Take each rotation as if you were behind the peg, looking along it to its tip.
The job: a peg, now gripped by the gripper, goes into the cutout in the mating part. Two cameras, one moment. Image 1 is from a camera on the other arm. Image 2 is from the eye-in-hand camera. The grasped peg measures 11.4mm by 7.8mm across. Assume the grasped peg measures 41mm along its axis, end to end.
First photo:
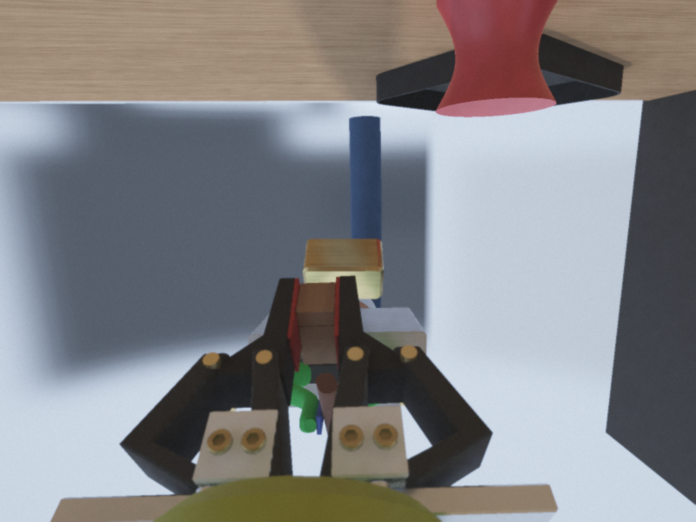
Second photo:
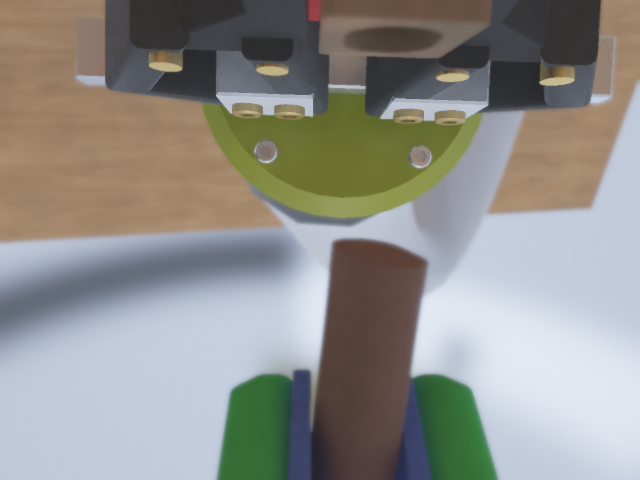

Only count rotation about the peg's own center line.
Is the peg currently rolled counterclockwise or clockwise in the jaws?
Clockwise
